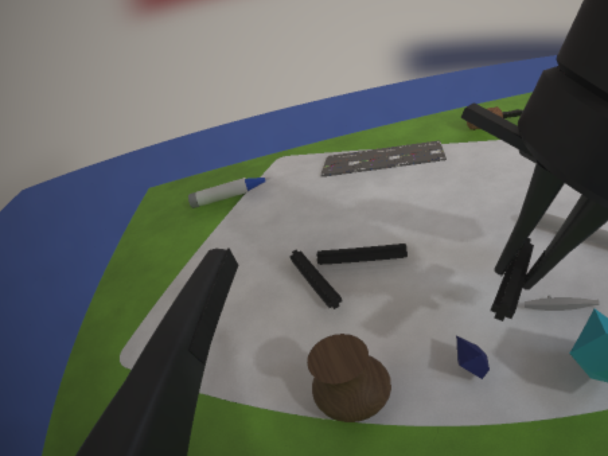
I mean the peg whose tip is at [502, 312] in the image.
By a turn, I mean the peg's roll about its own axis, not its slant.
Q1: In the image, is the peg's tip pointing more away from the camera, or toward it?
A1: toward
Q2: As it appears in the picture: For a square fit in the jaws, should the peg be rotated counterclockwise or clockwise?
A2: clockwise
